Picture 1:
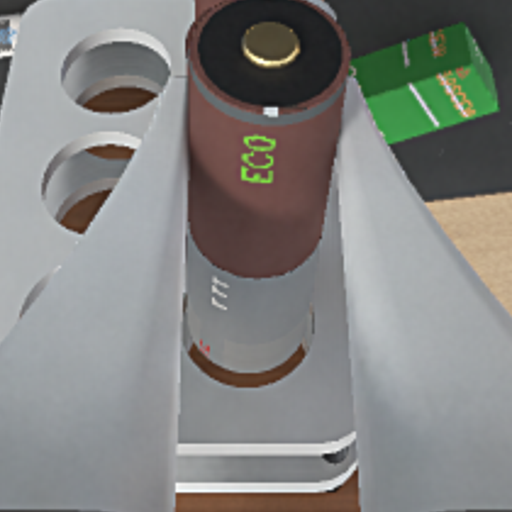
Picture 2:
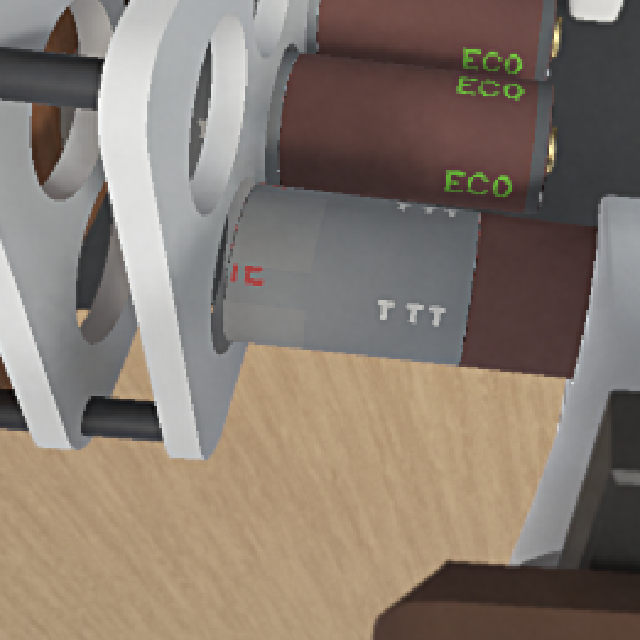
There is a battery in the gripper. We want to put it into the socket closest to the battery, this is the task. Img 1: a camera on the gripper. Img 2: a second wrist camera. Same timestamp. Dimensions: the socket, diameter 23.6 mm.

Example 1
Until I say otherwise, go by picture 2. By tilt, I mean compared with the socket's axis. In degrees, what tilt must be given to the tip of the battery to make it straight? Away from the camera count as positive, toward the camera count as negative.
+2°

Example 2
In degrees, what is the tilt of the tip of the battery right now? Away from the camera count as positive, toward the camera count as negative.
-2°
